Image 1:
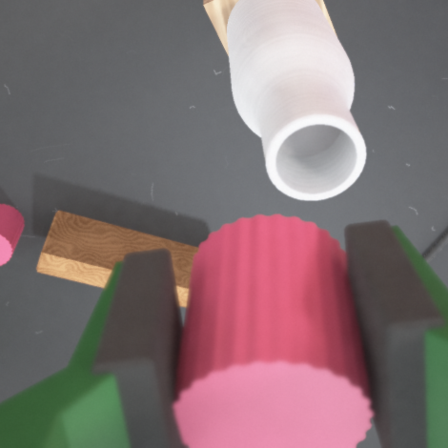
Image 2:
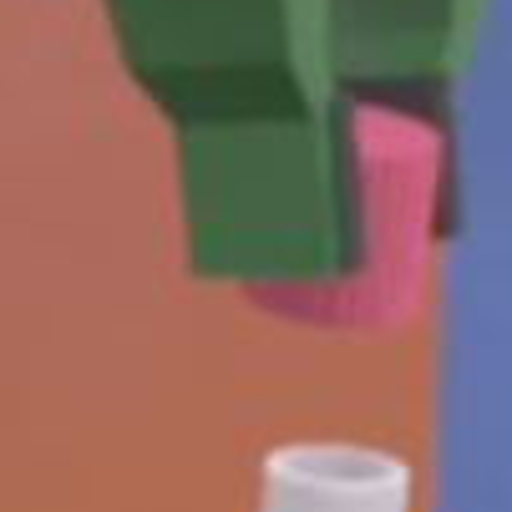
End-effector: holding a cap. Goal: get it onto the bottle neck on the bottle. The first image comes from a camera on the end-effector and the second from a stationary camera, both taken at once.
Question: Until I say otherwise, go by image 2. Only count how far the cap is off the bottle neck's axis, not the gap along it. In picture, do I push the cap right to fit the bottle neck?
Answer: Yes

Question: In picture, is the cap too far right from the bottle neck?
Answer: No

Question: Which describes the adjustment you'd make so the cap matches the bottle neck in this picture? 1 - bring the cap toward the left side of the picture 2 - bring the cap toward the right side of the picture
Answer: 2

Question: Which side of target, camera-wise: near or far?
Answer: Near.

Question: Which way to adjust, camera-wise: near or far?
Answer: Far.

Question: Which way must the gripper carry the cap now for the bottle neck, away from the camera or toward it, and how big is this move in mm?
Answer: Away from the camera, 12.5 mm.

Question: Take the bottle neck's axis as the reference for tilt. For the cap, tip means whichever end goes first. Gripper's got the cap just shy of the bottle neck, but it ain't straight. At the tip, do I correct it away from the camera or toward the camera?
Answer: Toward

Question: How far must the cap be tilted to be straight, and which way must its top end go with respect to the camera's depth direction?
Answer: 7 degrees, top end away from the camera

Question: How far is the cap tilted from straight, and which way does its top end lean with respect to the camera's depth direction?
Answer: 7 degrees, top end toward the camera

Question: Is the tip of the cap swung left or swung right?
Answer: It's swung left.

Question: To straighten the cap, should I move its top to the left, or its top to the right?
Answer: Top to the left

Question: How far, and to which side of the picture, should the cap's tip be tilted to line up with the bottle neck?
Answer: 2° to the right
